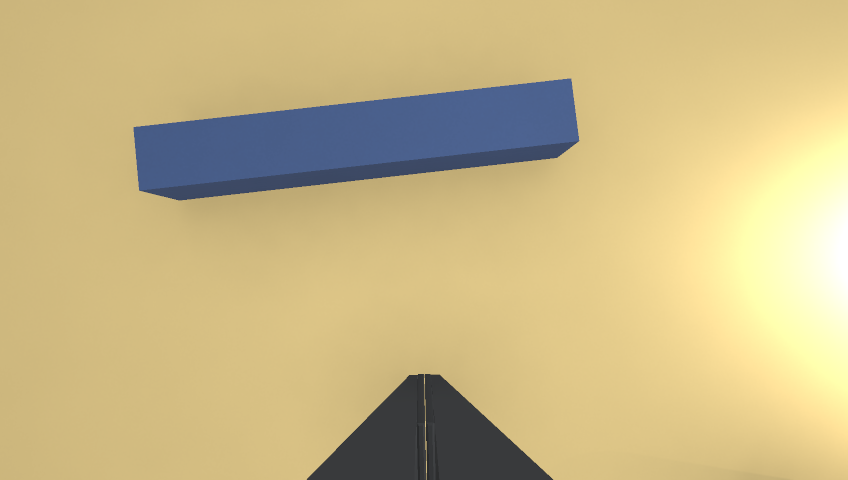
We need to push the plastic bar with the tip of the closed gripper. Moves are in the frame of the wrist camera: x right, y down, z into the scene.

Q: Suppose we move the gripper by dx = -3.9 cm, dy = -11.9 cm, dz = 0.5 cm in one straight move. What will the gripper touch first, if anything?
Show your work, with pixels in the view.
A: Path of the gripper's tip: (424, 399) to (305, 24)
Height above the table: 0.5 cm to 0.5 cm
After 6.4 cm, a finger hits the plastic bar at (326, 169).
Answer: The plastic bar
